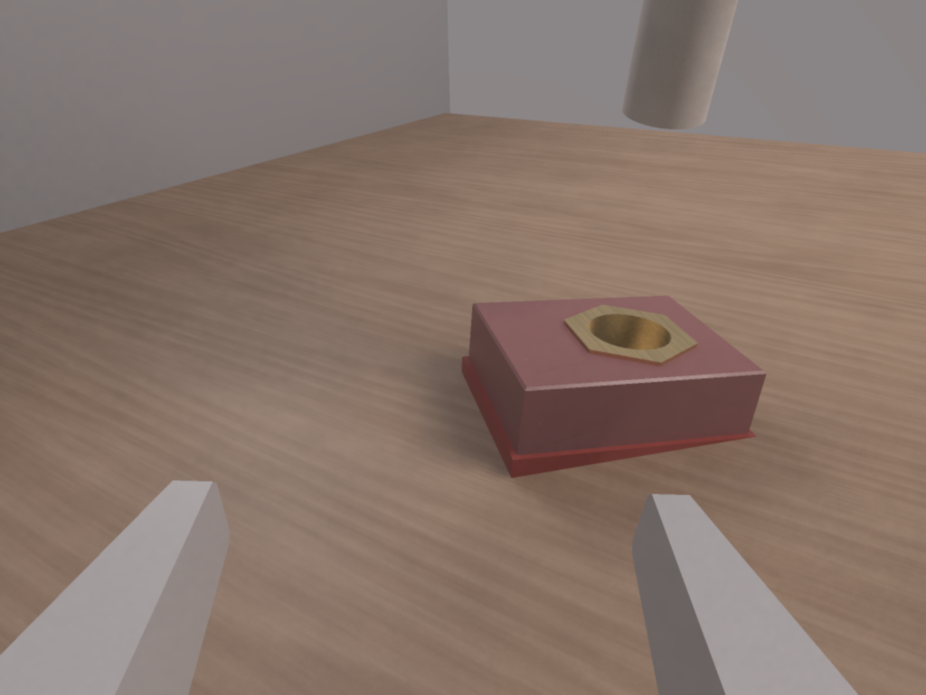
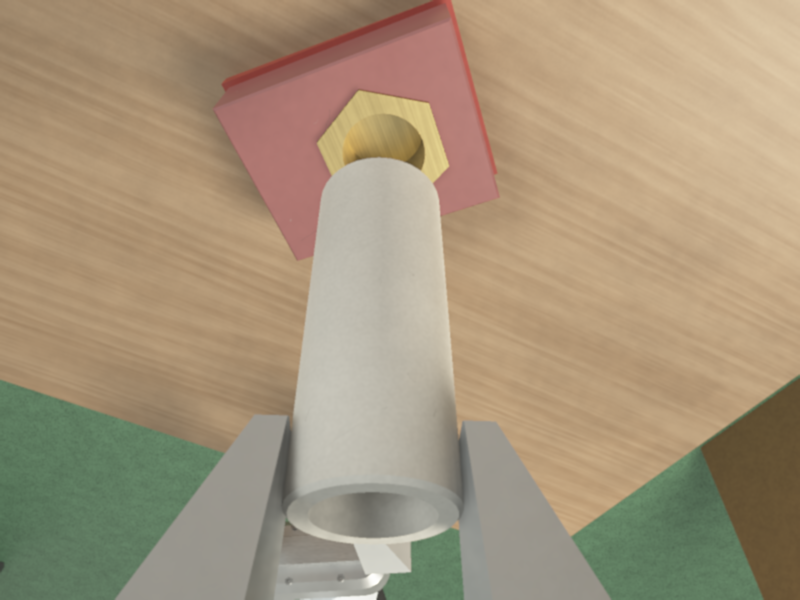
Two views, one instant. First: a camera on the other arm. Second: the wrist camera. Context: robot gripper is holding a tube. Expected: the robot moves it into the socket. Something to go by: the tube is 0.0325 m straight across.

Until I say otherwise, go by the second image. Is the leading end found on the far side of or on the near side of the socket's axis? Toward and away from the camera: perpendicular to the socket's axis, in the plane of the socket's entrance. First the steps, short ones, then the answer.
The second image: leading end at (380, 207), socket at (383, 154)
The first image: leading end at (663, 113), socket at (629, 331)
Let g be the gap along the axis, d the offset away from the second image's camera, and s the offset to the right in the second image
s ≈ -0.4 mm
In the second image it looks 14.0 mm out along the axis: 0.39 g + 0.92 d = 14.0
In the first image it looks 86.6 mm out along the axis: 0.91 g - 0.4 d + 0.05 s = 86.6
Solving: g = 85.9 mm, d = -21.2 mm
Final answer: Near side
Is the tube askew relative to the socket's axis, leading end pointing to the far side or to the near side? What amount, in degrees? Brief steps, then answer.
Leading end at (380, 207)
50 mm back along its center line: (376, 357)
If it were straight, that would be at (374, 322)
The difference has a component of 38.0 px to the far side
At about 3.56 px/mm, that's 38.0 / 3.56 = 10.7 mm
Its back end leans asin(10.7 / 50) = 12° that way, so its leading end points to the near side
Final answer: Near side, 12 deg
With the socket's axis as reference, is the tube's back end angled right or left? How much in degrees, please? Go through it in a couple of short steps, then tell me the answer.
Leading end at (380, 207)
50 mm back along its center line: (376, 357)
If it were straight, that would be at (374, 322)
The difference has a component of 3.7 px right
At about 4.73 px/mm, that's 3.7 / 4.73 = 0.8 mm
Its back end leans asin(0.8 / 50) = 1° that way, so its leading end points left
Final answer: Right, 1 deg
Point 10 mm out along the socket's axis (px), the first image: (633, 309)
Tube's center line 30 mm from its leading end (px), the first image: (681, 32)
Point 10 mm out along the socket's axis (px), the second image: (383, 164)
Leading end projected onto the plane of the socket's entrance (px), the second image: (384, 105)
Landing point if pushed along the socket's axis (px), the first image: (626, 311)
